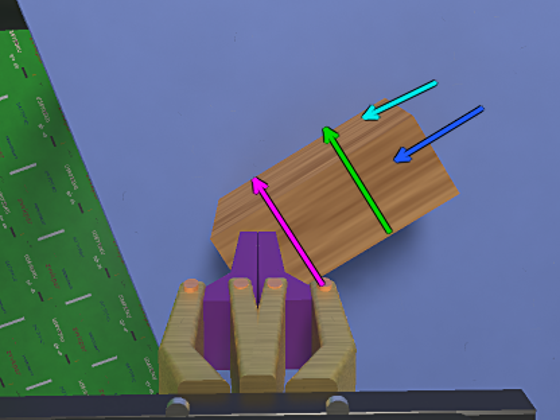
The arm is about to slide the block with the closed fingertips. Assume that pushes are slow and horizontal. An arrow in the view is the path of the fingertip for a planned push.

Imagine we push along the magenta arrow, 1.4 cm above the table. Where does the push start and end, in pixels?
From [321, 284] to [255, 180]

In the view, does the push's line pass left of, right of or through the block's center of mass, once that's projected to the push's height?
Left of it

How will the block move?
It slides, and turns clockwise by about 50° (seen from above).
